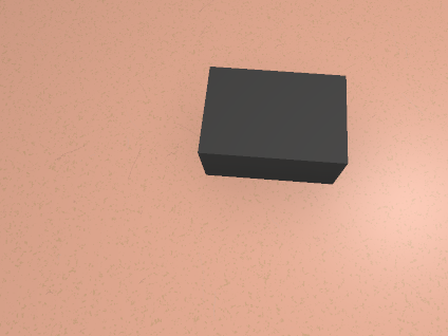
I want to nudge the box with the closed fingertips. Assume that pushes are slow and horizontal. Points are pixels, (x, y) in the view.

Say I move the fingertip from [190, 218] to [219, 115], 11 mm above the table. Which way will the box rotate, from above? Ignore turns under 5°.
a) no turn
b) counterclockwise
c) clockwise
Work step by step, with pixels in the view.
In the view, it goes mostly up.
The center of mass is at [273, 127]. Projected to the push's height, it's at [272, 131].
The push's line passes left of the center of mass.
Pushing up, left of the center of mass, turns it clockwise.
Answer: c
